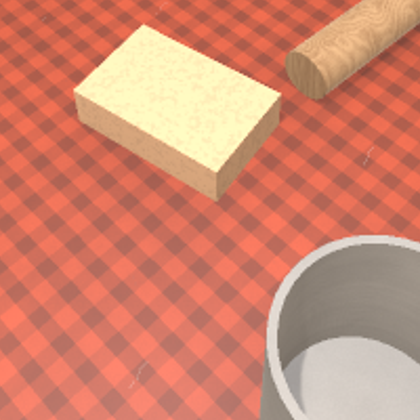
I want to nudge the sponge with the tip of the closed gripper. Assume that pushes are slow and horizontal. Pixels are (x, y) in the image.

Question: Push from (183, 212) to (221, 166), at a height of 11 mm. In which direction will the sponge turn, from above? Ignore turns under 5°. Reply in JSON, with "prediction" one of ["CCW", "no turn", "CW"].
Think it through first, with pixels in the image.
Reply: In the image, it goes mostly up.
The center of mass is at (177, 107).
The push's line passes right of the center of mass.
Pushing up, right of the center of mass, turns it counterclockwise.
Answer: {"prediction": "CCW"}
